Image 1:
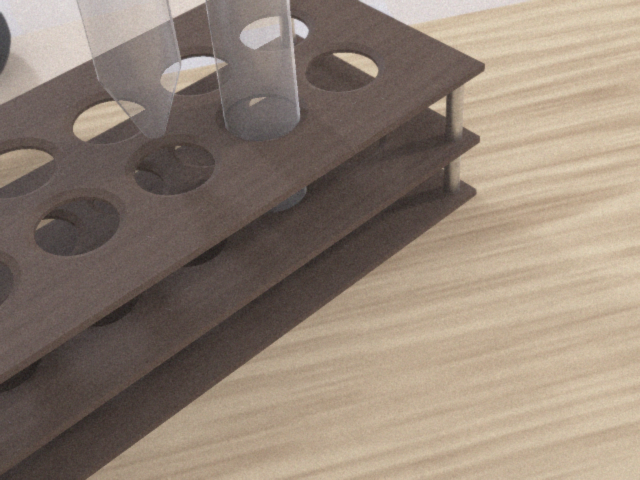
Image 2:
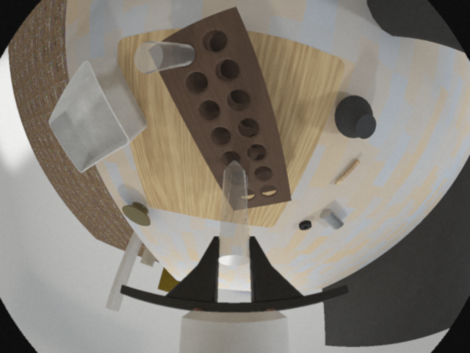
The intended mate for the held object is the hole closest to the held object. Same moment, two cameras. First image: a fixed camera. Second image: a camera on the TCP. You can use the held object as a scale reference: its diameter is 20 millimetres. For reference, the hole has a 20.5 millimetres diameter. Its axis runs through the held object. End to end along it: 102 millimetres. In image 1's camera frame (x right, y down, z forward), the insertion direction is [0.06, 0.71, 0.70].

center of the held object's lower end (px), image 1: [154, 133]
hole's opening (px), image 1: [173, 164]
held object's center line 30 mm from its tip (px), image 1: [128, 23]
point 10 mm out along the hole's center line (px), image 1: [166, 133]
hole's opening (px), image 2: [230, 159]
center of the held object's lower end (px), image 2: [234, 162]
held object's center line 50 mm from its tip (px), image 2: [234, 198]
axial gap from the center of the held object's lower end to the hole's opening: 7.6 mm
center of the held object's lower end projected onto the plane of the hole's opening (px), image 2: [235, 158]
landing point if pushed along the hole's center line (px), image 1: [160, 156]
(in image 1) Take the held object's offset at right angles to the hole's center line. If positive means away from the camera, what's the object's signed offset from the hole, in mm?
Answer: +4.1 mm
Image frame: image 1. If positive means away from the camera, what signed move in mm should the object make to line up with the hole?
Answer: -4.1 mm
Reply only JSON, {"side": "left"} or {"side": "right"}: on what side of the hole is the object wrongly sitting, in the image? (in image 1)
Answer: {"side": "left"}
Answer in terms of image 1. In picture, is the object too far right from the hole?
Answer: No
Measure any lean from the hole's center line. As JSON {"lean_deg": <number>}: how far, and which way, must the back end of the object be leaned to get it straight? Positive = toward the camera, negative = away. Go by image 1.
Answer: {"lean_deg": 5.0}
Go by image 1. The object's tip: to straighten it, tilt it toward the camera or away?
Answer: Away, by 5.0°.
